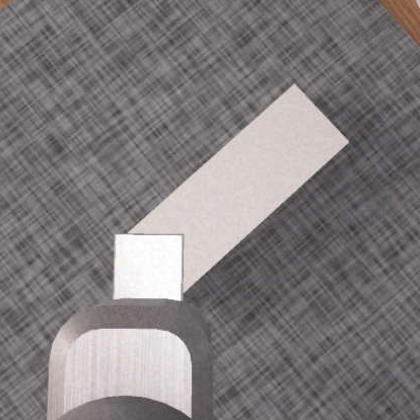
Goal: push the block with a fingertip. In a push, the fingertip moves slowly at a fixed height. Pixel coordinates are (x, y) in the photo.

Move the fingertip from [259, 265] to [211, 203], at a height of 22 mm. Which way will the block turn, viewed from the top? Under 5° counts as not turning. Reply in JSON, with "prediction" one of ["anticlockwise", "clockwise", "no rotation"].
{"prediction": "clockwise"}
